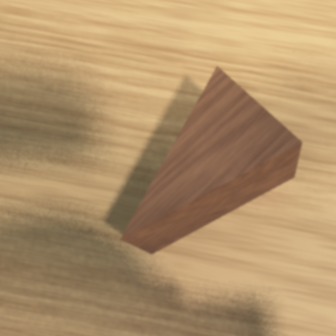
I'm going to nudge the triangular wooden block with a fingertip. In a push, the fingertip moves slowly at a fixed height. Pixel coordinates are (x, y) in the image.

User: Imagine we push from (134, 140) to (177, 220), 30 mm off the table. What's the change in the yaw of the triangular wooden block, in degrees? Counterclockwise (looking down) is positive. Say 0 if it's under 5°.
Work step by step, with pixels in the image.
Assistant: In the image, it goes mostly down.
The center of mass is at (220, 166). Projected to the push's height, it's at (218, 159).
The push's line passes left of the center of mass.
Pushing down, left of the center of mass, turns it counterclockwise.
Answer: 32
